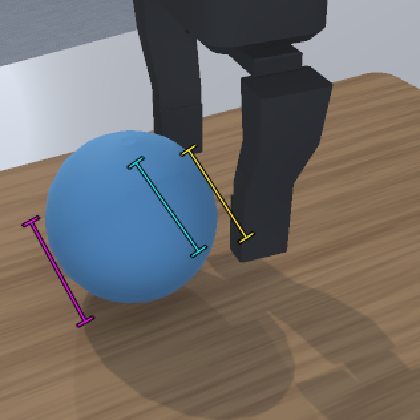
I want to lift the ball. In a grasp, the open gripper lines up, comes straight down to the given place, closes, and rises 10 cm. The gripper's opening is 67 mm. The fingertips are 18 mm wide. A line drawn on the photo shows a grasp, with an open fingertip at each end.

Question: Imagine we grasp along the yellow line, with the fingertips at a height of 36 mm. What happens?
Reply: It slips out as the fingers close.
